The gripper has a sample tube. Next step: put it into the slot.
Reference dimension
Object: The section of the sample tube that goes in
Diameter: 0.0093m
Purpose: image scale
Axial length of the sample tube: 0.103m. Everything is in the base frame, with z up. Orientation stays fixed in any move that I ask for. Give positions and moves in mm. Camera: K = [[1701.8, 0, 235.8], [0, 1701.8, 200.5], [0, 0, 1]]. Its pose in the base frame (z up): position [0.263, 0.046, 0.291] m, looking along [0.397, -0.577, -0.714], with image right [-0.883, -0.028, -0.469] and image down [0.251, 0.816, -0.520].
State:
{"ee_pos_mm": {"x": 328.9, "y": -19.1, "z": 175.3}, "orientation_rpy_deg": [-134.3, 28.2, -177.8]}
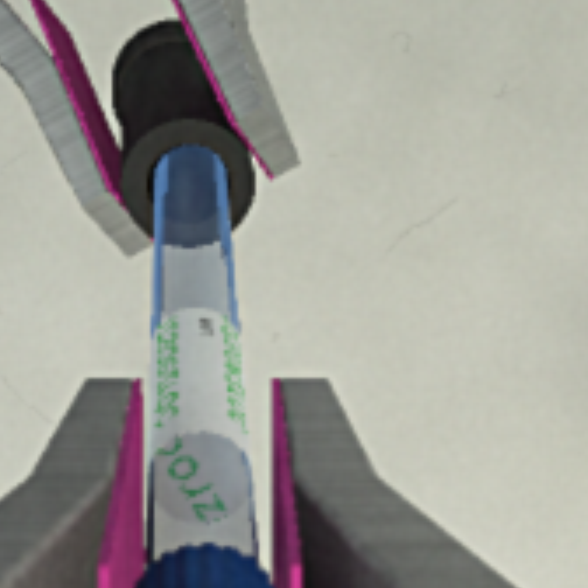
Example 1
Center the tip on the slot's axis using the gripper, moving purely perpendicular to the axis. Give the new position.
{"x": 330.3, "y": -16.8, "z": 172.4}
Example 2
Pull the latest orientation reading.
[-134.3, 28.2, -177.8]
